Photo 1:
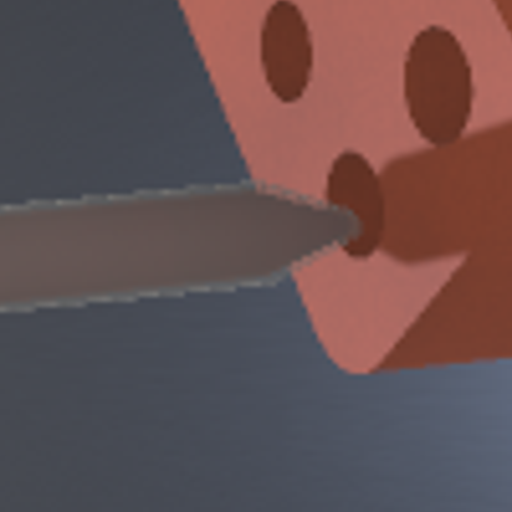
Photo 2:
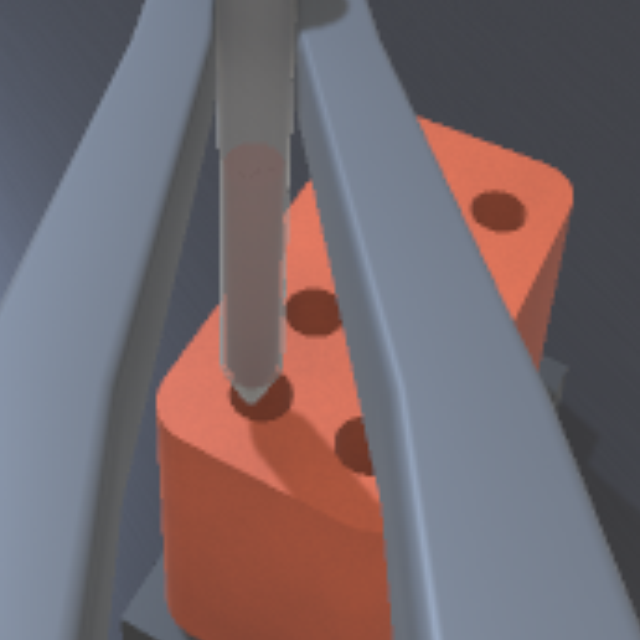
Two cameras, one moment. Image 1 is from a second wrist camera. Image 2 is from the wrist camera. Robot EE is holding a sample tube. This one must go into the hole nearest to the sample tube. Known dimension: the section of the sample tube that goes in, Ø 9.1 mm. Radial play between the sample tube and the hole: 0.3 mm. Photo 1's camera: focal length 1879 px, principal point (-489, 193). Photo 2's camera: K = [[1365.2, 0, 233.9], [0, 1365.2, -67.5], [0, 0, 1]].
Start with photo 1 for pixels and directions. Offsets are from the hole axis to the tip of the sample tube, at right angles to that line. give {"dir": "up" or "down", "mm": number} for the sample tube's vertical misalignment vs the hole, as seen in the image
{"dir": "down", "mm": 1.6}

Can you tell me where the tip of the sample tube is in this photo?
(353, 223)

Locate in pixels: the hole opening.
(354, 205)

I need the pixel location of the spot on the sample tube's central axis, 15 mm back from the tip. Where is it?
(189, 240)

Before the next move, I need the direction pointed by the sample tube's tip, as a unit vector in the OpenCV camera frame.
[0.99, -0.09, 0.08]

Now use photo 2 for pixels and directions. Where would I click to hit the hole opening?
(261, 393)

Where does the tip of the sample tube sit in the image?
(251, 396)

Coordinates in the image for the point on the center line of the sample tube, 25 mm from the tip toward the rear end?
(252, 283)

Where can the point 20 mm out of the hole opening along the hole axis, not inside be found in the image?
(263, 304)

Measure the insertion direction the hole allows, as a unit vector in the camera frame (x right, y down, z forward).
[0.00, 0.82, 0.58]

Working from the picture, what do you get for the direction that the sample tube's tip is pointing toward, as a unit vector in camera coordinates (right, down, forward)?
[0.00, 0.82, 0.58]

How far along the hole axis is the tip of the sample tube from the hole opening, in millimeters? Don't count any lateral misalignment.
0.1 mm

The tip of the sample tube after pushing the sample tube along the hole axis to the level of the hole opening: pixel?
(251, 397)

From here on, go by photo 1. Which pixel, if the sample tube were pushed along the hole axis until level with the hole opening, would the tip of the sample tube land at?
(355, 223)
